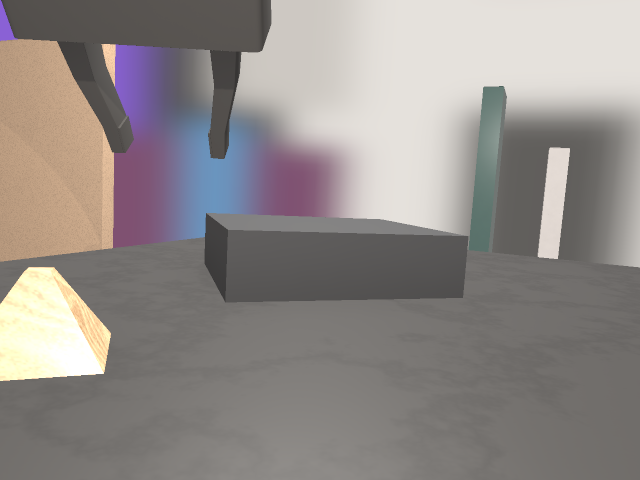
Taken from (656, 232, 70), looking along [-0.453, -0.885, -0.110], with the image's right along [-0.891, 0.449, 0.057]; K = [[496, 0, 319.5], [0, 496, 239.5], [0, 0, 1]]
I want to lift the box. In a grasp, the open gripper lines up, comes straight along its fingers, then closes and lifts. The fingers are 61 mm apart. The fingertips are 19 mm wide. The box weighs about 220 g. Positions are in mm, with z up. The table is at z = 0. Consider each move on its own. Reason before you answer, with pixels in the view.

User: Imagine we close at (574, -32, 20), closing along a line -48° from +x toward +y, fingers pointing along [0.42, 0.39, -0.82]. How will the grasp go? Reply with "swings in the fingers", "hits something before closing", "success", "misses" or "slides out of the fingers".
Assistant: Open fingertips: (185, 264) and (281, 277)
Their height above the table: 20 mm
Way in: clear.
The fingers overlap it by 34 mm from their tips.
They meet a corner or a slope.
That's too steep for friction to hold.
Answer: slides out of the fingers

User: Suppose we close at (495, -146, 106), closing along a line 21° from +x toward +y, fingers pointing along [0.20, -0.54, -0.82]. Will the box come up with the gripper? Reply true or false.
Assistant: Open fingertips: (261, 134) and (315, 142)
Their height above the table: 106 mm
Way in: clear.
Between the pads: nothing. They close 72 mm short of it.
Answer: false
